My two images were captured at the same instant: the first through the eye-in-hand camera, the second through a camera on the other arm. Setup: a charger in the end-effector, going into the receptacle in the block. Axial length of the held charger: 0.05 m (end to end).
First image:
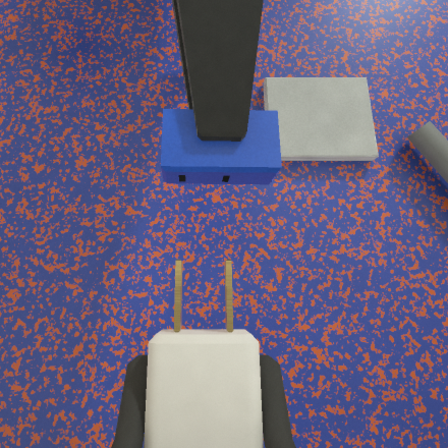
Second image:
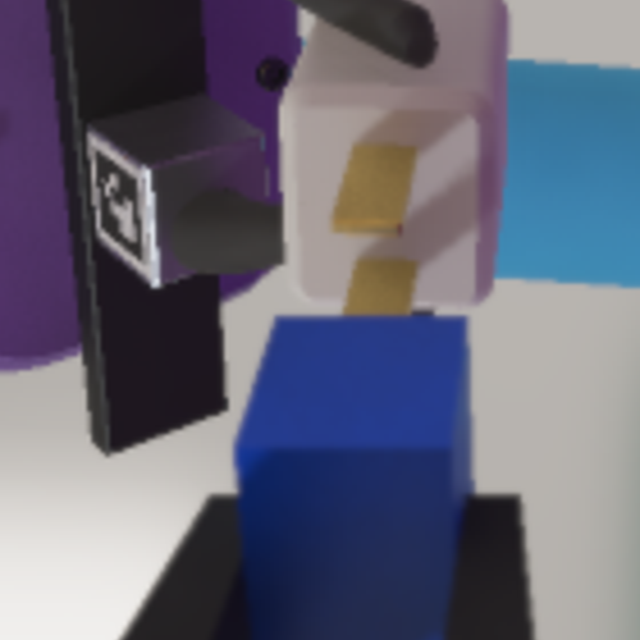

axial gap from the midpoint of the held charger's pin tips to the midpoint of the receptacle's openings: 23.3 mm
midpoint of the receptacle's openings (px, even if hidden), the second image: [385, 440]
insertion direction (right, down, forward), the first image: [0.00, -0.93, 0.37]
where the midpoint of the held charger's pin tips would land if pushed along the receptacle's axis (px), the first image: [203, 174]
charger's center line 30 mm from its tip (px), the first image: [203, 393]
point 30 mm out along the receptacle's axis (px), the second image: [419, 258]
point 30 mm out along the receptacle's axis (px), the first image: [204, 288]
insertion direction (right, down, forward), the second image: [0.00, 0.42, -0.91]
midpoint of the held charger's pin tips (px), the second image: [367, 291]
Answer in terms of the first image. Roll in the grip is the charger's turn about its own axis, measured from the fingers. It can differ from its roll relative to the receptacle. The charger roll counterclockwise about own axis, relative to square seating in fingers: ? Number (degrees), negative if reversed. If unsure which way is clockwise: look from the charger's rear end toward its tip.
0
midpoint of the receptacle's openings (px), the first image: [204, 178]
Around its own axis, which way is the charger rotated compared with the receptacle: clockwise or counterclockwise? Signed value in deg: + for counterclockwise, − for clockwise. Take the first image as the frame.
+2
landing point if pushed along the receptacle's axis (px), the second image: [332, 437]
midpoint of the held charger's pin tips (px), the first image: [203, 260]
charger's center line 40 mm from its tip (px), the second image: [409, 114]
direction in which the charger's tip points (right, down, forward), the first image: [0.00, -0.93, 0.37]
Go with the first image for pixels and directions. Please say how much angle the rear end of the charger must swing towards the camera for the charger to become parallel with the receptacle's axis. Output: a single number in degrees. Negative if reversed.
0
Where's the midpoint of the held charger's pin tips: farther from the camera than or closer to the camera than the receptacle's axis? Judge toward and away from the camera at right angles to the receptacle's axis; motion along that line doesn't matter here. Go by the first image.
closer
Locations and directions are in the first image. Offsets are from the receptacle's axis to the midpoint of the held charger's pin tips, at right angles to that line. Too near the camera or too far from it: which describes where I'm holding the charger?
Too near the camera.
